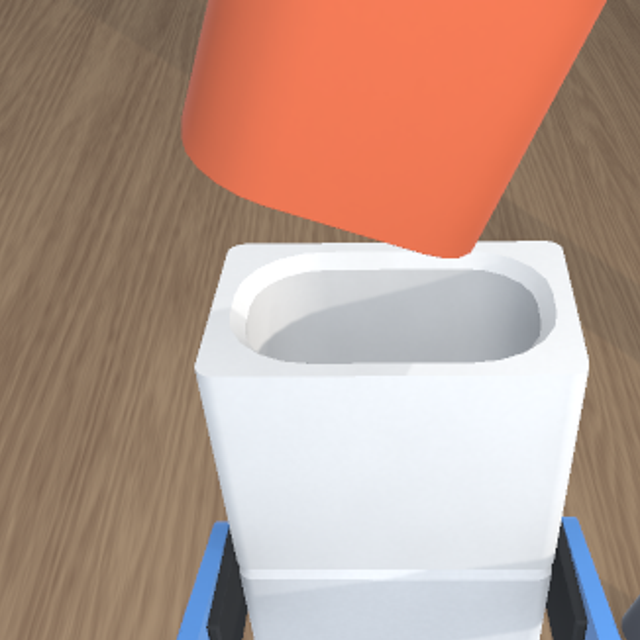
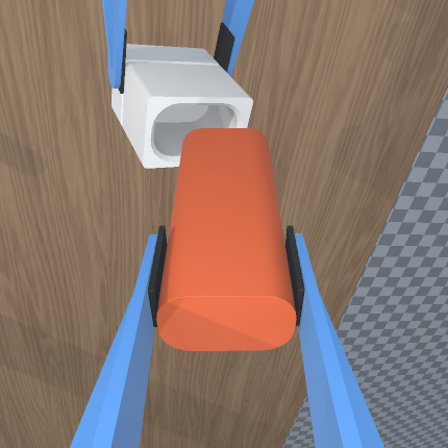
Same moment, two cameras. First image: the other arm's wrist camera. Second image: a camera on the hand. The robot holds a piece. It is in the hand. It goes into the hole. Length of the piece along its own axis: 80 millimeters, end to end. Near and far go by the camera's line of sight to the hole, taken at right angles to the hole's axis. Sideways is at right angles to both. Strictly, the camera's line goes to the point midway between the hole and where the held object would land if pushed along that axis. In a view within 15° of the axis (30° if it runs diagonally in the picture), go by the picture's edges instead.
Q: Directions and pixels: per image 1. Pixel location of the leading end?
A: (336, 180)

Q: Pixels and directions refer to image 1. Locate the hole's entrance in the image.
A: (392, 302)

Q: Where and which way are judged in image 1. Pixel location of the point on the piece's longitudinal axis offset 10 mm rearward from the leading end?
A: (374, 78)

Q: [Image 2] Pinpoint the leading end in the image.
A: (225, 152)

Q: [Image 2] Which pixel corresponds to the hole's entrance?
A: (198, 133)

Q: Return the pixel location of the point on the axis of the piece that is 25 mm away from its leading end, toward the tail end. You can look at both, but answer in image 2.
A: (226, 190)

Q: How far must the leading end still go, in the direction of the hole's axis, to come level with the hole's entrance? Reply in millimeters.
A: 13 mm

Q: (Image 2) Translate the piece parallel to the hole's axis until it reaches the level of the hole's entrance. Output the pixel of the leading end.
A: (211, 133)

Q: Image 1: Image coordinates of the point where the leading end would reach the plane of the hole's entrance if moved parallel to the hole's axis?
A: (343, 302)

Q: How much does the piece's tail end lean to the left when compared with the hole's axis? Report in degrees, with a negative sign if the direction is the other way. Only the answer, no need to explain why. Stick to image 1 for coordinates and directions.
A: -24

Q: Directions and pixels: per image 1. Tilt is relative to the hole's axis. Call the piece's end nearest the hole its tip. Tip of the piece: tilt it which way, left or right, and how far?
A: 24° to the right

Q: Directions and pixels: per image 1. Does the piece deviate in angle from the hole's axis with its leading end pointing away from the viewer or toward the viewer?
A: away

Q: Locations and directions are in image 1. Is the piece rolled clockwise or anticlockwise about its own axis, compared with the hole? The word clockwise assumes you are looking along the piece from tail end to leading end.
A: anticlockwise

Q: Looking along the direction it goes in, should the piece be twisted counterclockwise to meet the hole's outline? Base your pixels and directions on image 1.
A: No.

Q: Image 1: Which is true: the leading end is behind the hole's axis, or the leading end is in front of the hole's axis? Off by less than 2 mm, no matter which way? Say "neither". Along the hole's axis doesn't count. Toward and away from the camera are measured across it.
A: neither

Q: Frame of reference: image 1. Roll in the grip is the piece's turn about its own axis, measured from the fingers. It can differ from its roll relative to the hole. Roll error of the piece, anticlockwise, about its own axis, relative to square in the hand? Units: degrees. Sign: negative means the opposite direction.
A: 0

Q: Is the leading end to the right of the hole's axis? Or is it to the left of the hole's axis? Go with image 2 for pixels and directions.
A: right

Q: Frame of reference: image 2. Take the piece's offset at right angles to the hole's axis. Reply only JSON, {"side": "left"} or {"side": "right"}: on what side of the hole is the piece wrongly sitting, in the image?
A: {"side": "right"}
